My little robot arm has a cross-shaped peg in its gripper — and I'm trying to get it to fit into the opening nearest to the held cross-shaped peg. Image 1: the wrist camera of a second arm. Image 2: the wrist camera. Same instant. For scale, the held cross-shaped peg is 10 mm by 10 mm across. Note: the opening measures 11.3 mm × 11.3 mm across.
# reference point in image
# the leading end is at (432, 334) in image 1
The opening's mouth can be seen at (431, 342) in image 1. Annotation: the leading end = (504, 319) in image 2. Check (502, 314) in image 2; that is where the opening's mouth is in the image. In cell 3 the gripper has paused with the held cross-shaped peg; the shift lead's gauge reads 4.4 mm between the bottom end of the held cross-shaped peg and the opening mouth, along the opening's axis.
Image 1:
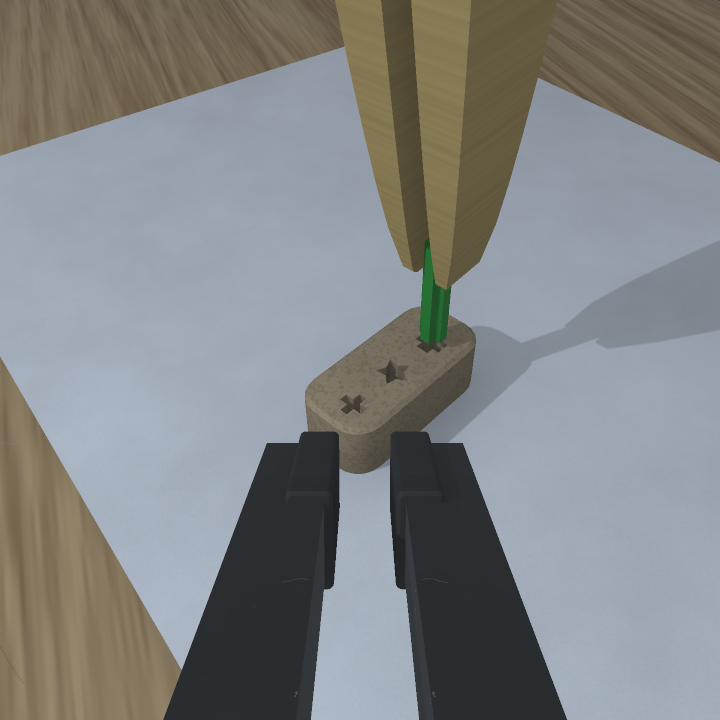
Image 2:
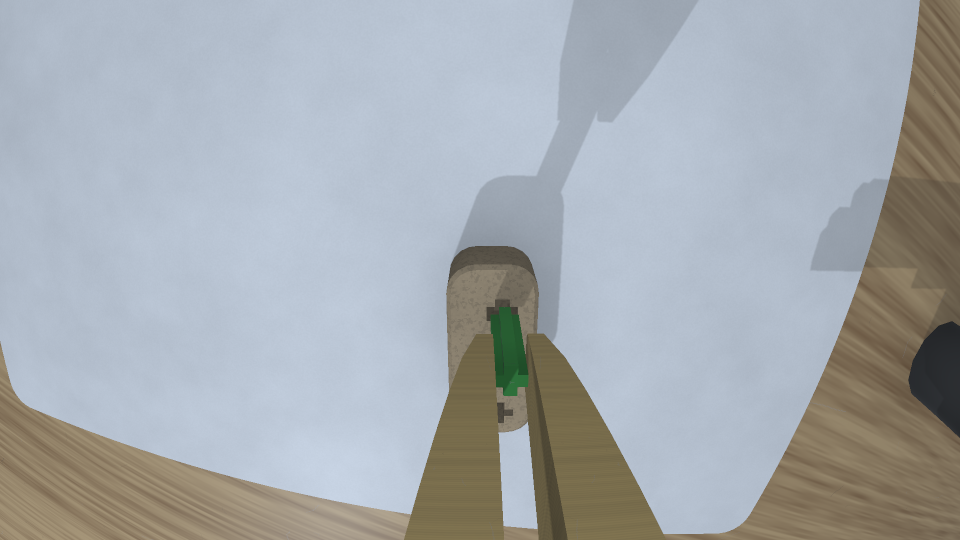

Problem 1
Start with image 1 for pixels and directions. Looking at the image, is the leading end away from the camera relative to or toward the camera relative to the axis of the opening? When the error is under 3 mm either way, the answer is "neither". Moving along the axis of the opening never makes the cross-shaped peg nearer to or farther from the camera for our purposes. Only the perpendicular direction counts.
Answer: neither
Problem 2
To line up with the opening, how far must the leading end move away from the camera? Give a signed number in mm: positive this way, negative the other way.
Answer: 0.6
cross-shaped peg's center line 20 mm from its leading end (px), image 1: (436, 294)
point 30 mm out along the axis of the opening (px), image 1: (436, 281)
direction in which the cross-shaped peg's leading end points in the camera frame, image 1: [0.01, 0.71, 0.71]
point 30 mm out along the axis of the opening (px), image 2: (506, 353)
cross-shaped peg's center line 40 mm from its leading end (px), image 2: (510, 377)
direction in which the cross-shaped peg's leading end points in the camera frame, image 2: [0.00, -0.33, 0.94]
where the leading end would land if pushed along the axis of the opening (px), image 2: (503, 314)
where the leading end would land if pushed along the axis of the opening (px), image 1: (432, 343)
